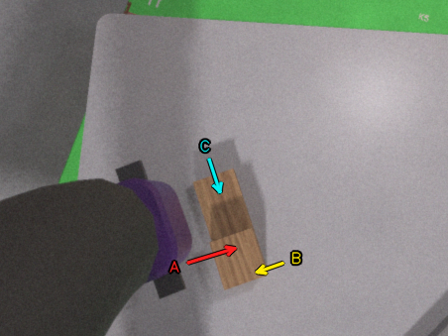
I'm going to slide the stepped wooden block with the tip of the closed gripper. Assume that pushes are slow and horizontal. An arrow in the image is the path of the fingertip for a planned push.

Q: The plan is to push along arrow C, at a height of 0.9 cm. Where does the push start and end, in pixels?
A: From (209, 159) to (219, 191)

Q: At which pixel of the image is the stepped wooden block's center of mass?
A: (232, 235)

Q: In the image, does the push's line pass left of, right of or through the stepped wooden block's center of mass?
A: Through it

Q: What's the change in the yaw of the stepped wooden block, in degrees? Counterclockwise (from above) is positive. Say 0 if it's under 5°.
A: 0
